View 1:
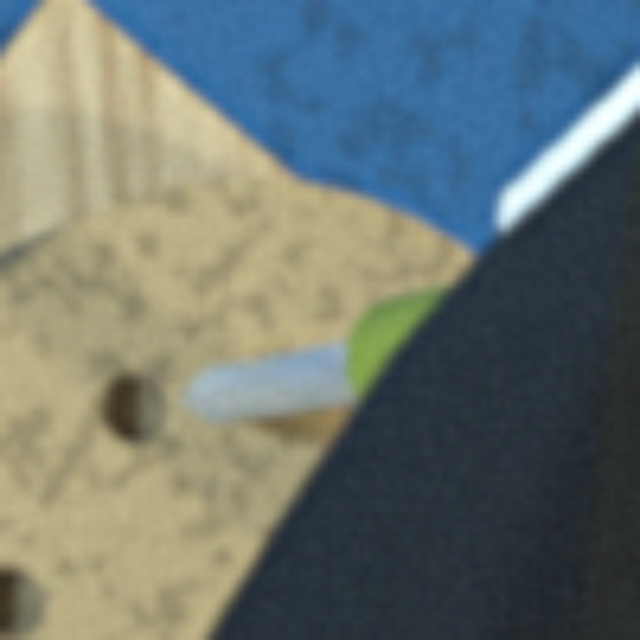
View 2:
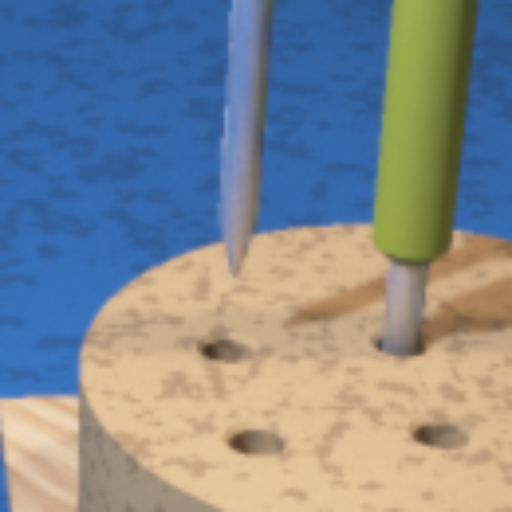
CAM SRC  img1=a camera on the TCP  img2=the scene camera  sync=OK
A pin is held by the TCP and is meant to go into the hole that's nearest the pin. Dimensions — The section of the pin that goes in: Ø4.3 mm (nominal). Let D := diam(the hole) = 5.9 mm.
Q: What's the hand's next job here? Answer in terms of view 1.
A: It's lined up and straight, so push it straight in.
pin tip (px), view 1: (184, 400)
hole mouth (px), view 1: (139, 408)
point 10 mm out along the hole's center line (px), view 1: (183, 400)
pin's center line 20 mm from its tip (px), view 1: (289, 383)
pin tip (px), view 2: (234, 276)
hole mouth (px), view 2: (228, 347)
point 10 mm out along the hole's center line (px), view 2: (232, 268)
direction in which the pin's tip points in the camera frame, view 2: [-0.07, 0.86, 0.51]
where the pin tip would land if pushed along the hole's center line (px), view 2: (230, 345)
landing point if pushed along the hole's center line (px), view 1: (144, 407)
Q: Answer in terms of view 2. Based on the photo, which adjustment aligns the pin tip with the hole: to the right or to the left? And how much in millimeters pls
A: 0.3 mm left
